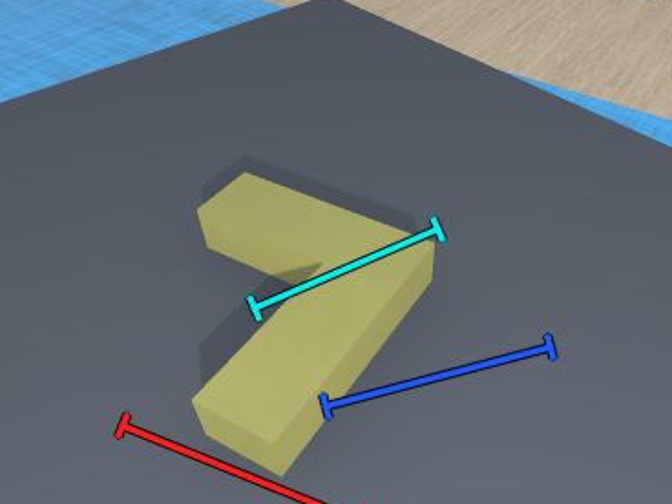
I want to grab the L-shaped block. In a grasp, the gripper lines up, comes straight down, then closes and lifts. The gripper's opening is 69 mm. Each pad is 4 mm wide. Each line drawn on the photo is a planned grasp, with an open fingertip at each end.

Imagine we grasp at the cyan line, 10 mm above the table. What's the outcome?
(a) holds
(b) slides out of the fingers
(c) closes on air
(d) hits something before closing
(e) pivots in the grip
a
